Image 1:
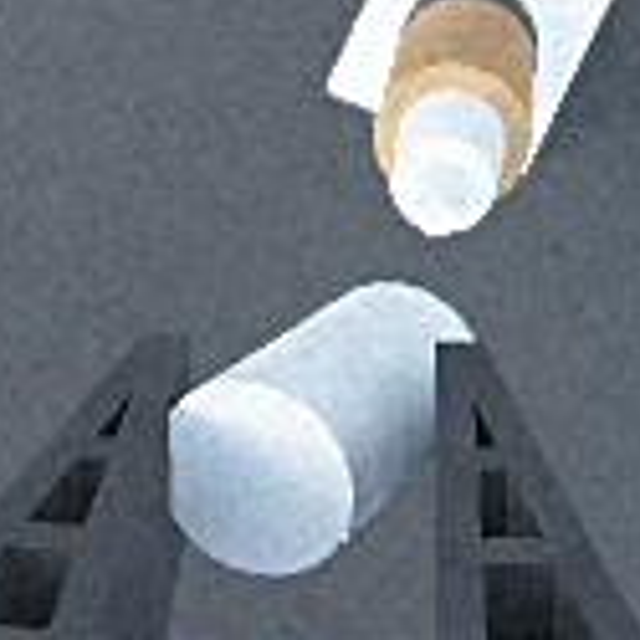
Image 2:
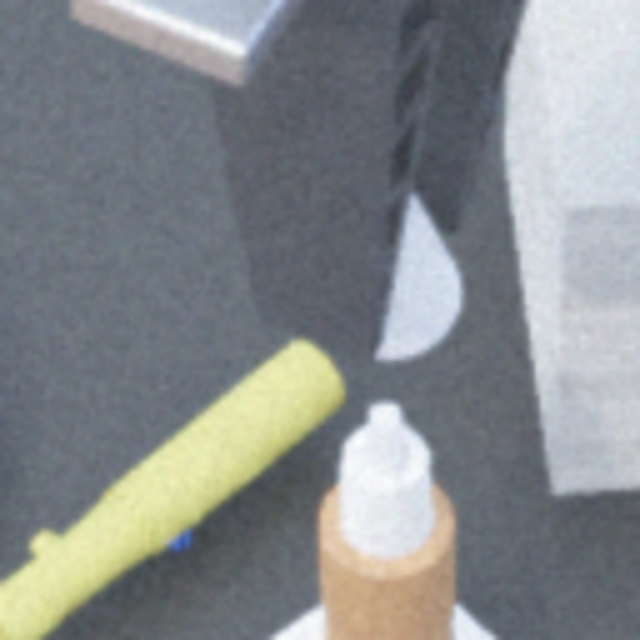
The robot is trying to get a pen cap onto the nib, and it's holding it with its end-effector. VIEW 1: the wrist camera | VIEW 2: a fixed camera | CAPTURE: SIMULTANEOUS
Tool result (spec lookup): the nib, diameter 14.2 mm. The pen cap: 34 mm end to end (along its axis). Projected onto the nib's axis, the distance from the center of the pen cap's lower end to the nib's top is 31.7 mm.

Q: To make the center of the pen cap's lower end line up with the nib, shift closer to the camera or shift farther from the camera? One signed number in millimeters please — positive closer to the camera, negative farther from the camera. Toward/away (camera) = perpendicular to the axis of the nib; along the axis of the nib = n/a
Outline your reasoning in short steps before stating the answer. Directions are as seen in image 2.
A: Image 2: leading end at (398, 300), nib at (385, 415)
Image 1: leading end at (397, 367), nib at (437, 220)
Let g be the gap along the axis, d the offset away from image 2's camera, and s the offset to the right in image 2
s ≈ 2.2 mm
In image 2 it looks 16.4 mm out along the axis: 0.6 g + 0.8 d = 16.4
In image 1 it looks 16.3 mm out along the axis: 0.41 g - 0.53 d + 0.74 s = 16.3
Solving: g = 31.6 mm, d = -3.2 mm
Answer: -3.2
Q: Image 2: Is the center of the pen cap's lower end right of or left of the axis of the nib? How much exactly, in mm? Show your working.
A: Leading end at (398, 300), nib at (385, 415)
Gap along the axis ≈ 31.7 mm
Pushed straight on, it lands at (400, 431)
Its miss has a component of 14.8 px right
Scale that way ≈ 6.64 px/mm
Offset = 14.8 / 6.64 = 2.2 mm
Answer: right, 2.2 mm
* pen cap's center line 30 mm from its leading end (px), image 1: (272, 464)
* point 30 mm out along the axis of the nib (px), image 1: (416, 332)
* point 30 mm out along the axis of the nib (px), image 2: (383, 290)
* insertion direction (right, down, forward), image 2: [0.01, 0.56, 0.83]
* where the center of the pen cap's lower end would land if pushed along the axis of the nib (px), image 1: (421, 245)
